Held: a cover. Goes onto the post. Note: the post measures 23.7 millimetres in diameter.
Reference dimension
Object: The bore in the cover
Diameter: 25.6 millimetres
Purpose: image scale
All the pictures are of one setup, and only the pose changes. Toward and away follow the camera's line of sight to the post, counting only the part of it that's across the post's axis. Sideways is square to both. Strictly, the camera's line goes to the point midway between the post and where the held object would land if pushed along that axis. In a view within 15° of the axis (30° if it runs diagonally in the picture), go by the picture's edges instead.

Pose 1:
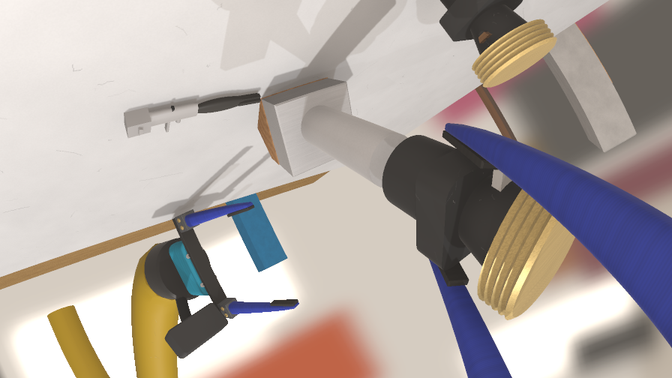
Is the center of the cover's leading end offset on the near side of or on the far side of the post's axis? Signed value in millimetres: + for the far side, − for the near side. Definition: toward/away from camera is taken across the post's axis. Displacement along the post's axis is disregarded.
0
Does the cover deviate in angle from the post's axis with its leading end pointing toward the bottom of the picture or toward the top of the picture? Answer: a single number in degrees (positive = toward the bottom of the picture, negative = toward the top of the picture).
0.0
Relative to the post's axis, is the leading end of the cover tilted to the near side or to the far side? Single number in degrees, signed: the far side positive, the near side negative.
0.0
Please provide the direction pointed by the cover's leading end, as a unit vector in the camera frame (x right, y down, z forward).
[-0.50, -0.39, 0.78]

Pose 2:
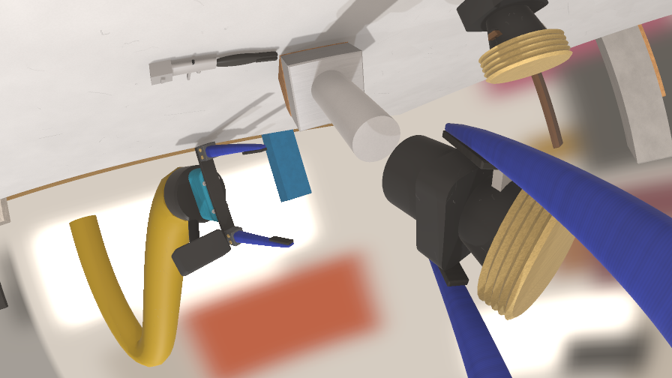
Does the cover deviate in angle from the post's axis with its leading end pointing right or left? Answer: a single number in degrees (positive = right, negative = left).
-16.0
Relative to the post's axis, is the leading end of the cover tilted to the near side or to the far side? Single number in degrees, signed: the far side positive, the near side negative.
2.1
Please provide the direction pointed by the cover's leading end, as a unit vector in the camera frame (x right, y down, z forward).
[-0.50, -0.39, 0.78]

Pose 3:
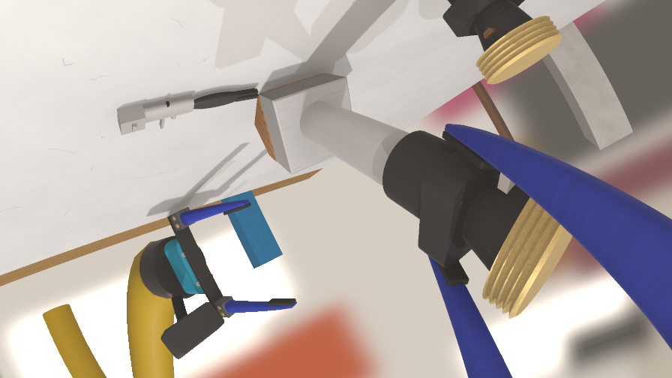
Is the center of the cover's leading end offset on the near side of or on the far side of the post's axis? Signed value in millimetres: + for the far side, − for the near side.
0
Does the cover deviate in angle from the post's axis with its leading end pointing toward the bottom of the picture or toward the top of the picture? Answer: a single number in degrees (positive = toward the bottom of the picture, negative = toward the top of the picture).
-1.1
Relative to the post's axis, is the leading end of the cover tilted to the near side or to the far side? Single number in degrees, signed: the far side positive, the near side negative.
-3.7
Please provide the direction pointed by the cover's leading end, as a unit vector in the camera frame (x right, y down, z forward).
[-0.55, -0.43, 0.72]

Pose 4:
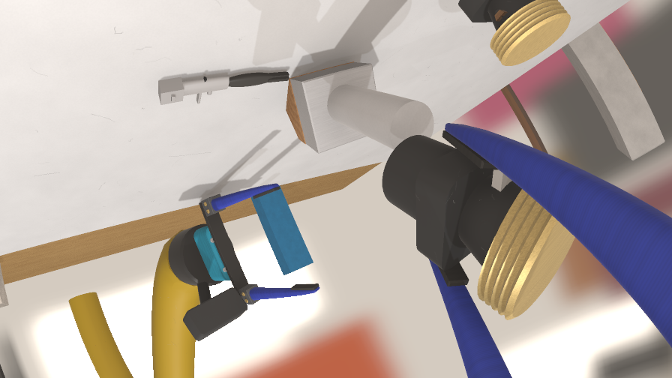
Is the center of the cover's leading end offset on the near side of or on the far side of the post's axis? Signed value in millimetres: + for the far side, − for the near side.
-4
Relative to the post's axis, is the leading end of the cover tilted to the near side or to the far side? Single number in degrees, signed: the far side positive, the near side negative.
-5.7
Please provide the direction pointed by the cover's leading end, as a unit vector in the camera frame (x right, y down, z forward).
[-0.50, -0.39, 0.78]

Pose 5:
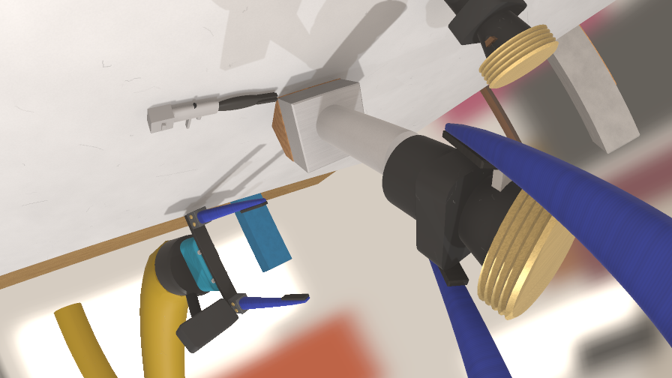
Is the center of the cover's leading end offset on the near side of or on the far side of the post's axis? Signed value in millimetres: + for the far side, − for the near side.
-9
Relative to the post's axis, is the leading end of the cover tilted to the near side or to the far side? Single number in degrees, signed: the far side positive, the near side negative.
-0.8
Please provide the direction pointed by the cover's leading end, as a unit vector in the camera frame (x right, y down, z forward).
[-0.50, -0.39, 0.78]

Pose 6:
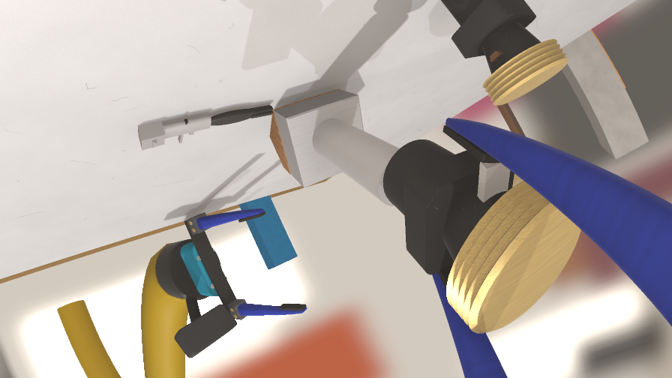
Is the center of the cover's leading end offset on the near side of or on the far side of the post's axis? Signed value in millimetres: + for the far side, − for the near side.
-3
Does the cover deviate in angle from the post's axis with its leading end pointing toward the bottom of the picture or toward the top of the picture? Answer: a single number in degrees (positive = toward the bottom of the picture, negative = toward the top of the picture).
-5.0
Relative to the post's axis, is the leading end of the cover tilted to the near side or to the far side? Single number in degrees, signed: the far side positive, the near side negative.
5.8
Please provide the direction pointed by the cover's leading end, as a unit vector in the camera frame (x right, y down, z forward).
[-0.34, -0.44, 0.83]

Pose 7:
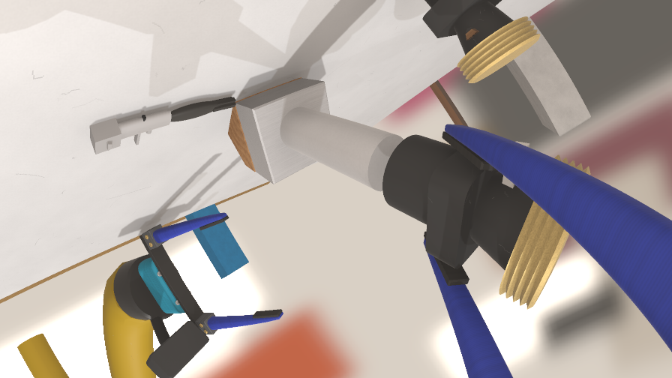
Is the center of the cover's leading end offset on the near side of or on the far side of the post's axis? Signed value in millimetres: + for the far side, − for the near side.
0
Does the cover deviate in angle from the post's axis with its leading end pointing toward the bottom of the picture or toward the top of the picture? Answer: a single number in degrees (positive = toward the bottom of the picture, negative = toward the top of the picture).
0.3
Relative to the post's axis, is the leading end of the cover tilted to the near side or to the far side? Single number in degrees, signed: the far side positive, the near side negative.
-0.1
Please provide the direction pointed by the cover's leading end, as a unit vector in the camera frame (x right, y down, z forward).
[-0.63, -0.35, 0.69]

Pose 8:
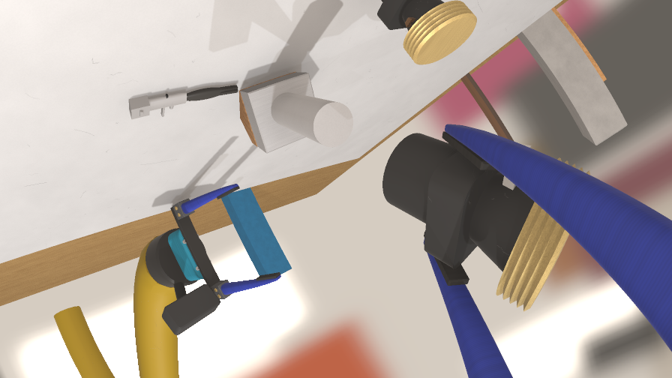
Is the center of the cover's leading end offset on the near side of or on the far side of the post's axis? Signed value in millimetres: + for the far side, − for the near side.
3
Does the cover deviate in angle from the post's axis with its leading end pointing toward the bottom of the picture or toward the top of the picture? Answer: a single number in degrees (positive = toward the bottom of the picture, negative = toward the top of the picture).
-0.3
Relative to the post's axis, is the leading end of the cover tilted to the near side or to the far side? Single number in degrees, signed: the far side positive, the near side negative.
-10.0
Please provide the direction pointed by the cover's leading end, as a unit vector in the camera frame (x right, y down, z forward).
[-0.63, -0.38, 0.68]
